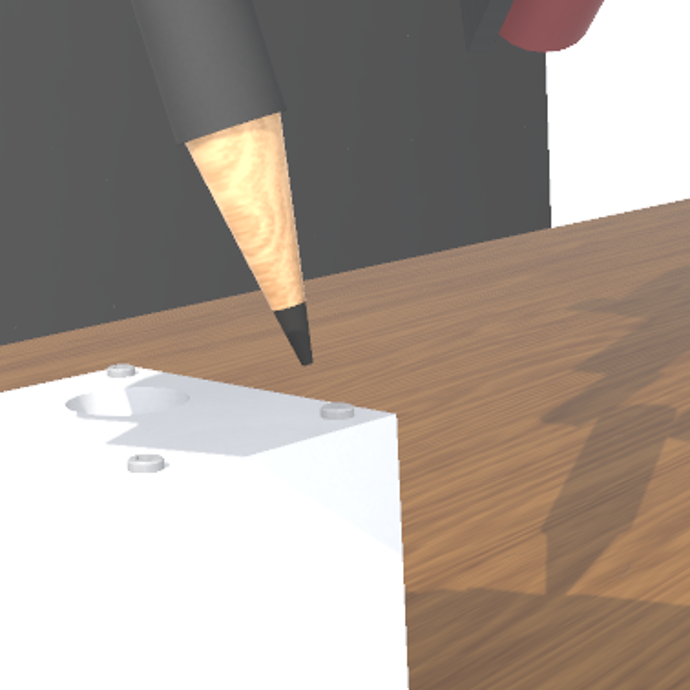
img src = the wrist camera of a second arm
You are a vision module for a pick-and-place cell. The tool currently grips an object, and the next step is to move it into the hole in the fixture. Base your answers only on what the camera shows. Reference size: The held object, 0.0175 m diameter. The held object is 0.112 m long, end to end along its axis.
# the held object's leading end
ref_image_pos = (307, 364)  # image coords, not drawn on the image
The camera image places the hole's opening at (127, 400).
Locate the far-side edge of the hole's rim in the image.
(130, 387)
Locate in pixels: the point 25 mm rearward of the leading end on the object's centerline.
(257, 207)
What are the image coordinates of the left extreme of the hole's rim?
(65, 403)
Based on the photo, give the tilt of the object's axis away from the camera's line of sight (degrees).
81
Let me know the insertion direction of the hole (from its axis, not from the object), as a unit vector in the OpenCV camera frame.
[0.06, 0.99, 0.10]
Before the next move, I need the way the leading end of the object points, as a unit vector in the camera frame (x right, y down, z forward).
[0.31, 0.95, 0.02]
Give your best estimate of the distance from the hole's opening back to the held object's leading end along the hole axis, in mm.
2.4
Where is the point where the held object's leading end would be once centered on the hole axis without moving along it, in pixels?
(126, 384)
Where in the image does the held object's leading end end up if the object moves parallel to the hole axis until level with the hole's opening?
(308, 379)
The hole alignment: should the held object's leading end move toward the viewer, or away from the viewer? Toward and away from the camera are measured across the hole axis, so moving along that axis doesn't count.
Toward
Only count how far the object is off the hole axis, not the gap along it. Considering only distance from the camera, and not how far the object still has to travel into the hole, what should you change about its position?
Move it closer to the camera
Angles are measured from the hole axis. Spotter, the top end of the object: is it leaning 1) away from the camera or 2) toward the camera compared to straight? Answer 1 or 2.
1
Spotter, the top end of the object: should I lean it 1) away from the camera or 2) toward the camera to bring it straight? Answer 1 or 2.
2
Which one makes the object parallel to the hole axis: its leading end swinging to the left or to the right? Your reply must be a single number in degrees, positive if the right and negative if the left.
-14
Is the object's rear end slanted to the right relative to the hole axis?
No
